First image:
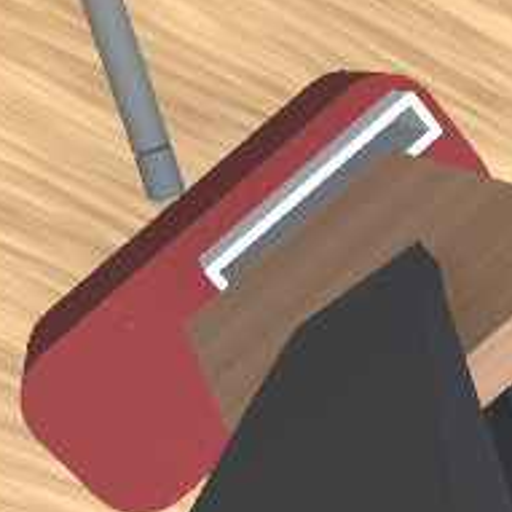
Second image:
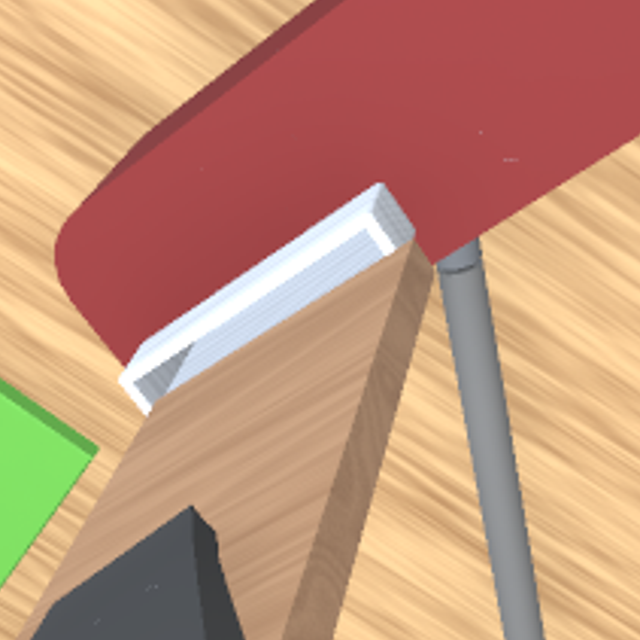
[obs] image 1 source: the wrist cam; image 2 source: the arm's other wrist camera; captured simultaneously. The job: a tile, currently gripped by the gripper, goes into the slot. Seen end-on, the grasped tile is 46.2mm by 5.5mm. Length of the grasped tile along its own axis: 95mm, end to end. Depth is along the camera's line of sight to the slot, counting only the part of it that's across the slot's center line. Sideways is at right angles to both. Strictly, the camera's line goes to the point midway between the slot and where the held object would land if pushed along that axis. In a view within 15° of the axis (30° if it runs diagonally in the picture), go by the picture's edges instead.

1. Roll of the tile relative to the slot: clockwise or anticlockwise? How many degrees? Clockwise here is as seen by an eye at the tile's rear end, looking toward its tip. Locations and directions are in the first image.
1 deg clockwise

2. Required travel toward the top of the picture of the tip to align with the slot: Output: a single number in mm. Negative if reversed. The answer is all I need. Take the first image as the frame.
6

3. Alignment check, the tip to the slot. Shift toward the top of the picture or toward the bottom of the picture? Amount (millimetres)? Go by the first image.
6 mm up

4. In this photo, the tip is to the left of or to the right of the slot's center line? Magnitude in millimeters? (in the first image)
8 mm left

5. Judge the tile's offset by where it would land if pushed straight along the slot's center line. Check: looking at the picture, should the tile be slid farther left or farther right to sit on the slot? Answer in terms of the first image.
Farther right
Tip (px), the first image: (296, 246)
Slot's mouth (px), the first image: (325, 200)
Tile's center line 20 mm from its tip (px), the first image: (318, 265)
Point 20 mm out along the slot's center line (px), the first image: (348, 213)
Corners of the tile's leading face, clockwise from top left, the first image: (182, 323), (388, 147), (408, 171), (203, 346)
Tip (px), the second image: (288, 338)
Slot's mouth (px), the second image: (253, 325)
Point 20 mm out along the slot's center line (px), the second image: (224, 381)
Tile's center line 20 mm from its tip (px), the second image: (259, 402)
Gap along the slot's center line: 16 mm
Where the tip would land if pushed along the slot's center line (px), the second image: (308, 295)
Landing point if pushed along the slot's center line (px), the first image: (281, 233)

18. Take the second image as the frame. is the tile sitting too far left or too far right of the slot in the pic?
too far right

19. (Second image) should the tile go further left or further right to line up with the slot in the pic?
further left
